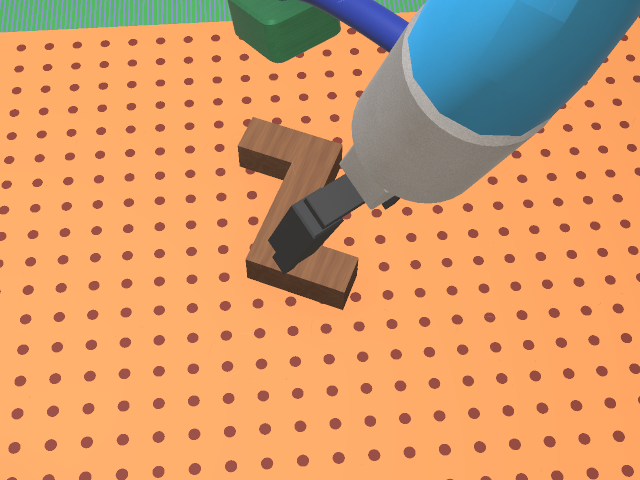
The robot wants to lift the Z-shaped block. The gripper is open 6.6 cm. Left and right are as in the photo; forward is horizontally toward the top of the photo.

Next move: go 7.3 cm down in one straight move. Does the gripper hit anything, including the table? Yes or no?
No
